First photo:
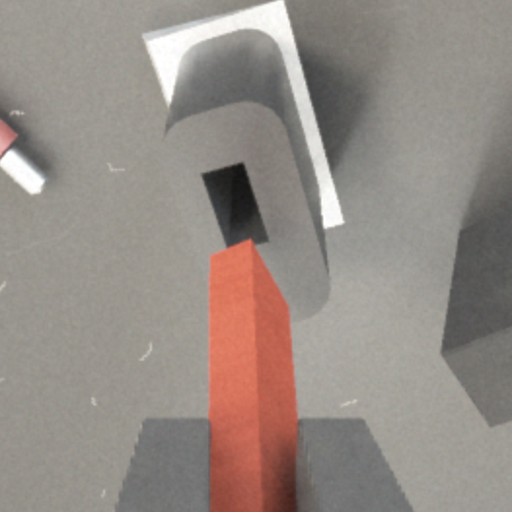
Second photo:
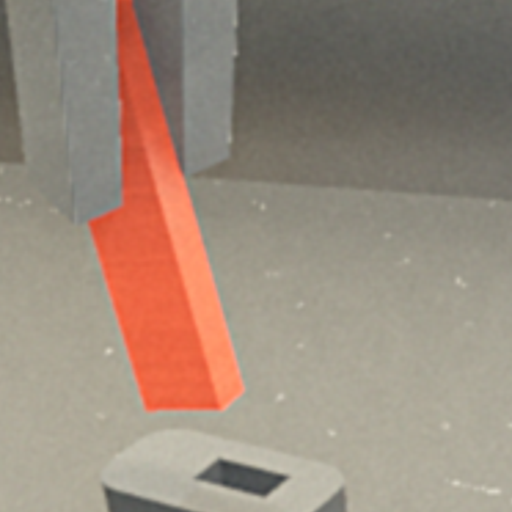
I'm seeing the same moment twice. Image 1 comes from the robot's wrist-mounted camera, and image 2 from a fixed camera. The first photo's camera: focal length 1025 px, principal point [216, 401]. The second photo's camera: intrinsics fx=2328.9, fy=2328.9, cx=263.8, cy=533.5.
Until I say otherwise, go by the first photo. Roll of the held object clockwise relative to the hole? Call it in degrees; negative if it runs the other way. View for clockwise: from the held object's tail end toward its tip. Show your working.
Across its tip, its midline runs from [230, 289] to [270, 273]
Matched to the hole, that would run from [229, 286] to [271, 276]
So it's rolled about 8° counterclockwise
Final answer: -8

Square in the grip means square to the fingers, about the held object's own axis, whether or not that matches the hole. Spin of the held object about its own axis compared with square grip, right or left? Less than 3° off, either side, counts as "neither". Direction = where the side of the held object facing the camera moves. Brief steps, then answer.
Across its tip, its midline runs from [230, 289] to [270, 273]
Square in the fingers, that would run from [228, 281] to [272, 281]
So it's rolled about 26° left
Final answer: left

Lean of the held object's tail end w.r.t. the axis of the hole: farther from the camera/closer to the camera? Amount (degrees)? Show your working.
If it were straight, the held object would be seen about 30° from end-on
It's seen about 38° from end-on
Its tail end leans 38 - 30 = 8° farther from the camera, so its tip points closer to the camera
Final answer: farther, 8°

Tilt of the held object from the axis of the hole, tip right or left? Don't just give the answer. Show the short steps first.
Tip at [250, 281]
30 mm back along its center line: [255, 416]
If it were straight, that would be at [248, 392]
The difference has a component of 8.1 px right
At about 7.34 px/mm, that's 8.1 / 7.34 = 1.1 mm
Its tail end leans asin(1.1 / 30) = 2° that way, so its tip points left
Final answer: left

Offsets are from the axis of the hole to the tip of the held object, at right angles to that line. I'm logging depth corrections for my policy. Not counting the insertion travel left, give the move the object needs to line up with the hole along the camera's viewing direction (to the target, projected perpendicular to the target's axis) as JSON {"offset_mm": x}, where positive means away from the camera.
{"offset_mm": -6.3}

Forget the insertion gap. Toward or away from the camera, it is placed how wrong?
Too far away from the camera

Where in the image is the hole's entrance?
[235, 208]

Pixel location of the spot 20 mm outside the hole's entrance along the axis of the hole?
[233, 267]

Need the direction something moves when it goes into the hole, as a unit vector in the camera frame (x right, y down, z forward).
[0.04, -0.59, 0.80]

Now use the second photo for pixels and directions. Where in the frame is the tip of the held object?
[194, 400]

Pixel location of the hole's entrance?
[241, 477]

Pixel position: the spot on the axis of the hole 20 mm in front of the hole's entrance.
[223, 369]

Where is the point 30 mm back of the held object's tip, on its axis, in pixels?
[143, 227]

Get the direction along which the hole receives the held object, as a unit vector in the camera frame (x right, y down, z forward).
[0.14, 0.84, 0.52]

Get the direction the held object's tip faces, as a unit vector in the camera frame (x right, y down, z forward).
[0.25, 0.87, 0.43]

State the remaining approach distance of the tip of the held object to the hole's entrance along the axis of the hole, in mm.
13.1 mm

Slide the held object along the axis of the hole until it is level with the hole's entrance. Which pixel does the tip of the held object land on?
[206, 470]

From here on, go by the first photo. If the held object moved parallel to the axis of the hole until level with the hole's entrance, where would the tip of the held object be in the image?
[250, 243]

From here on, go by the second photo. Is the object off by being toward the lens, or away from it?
Away from the lens, 4.2 mm.

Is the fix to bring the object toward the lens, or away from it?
Toward the lens, 4.2 mm.

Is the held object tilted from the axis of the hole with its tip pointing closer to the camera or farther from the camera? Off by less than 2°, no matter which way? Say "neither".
closer

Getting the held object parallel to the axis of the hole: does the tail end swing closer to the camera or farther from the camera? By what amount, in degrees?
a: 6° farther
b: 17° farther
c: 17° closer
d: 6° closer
d

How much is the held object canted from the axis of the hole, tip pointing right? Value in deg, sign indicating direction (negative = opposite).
6

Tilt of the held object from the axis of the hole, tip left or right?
right
